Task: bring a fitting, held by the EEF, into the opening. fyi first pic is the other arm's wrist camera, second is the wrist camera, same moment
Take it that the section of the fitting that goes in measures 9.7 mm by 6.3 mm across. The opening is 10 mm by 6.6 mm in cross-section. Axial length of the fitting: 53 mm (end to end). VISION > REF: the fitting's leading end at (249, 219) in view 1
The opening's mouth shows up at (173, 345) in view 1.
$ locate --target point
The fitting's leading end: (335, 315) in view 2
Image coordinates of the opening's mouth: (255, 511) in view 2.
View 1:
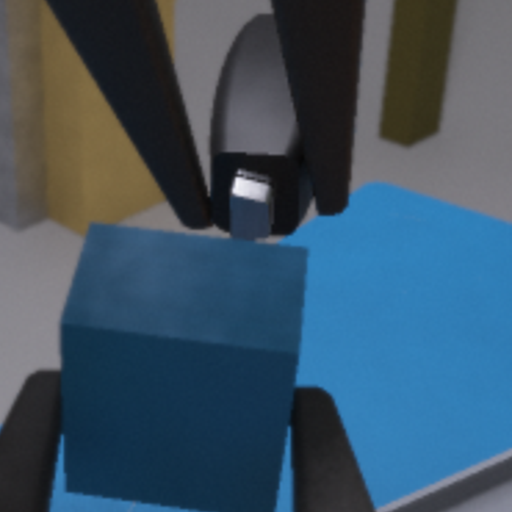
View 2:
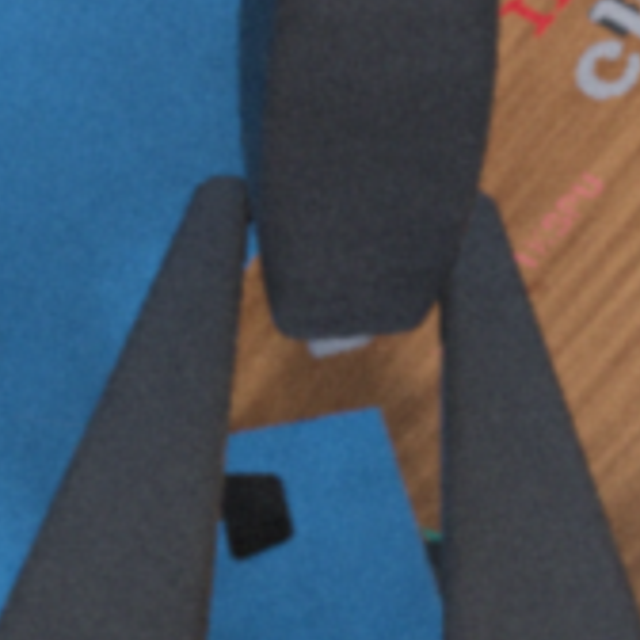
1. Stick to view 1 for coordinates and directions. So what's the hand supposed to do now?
Swing the fitting's tail end 2° left, pivoting on its tip. Roll it 5° counterclockwise, as seen from its tail end. Shift the fitting 7.9 mm left. Then slide it straight in.
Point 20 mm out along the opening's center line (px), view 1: (191, 252)
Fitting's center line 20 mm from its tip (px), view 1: (265, 148)
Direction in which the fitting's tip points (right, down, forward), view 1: [-0.20, 0.62, -0.75]
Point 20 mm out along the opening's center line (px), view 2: (254, 396)
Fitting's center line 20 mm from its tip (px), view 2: (350, 163)
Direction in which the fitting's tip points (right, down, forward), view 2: [-0.06, 0.77, 0.63]
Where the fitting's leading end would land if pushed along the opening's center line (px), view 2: (327, 493)
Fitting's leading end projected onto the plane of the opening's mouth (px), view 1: (229, 354)

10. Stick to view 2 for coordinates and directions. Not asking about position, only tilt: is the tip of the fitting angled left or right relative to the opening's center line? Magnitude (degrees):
2° left
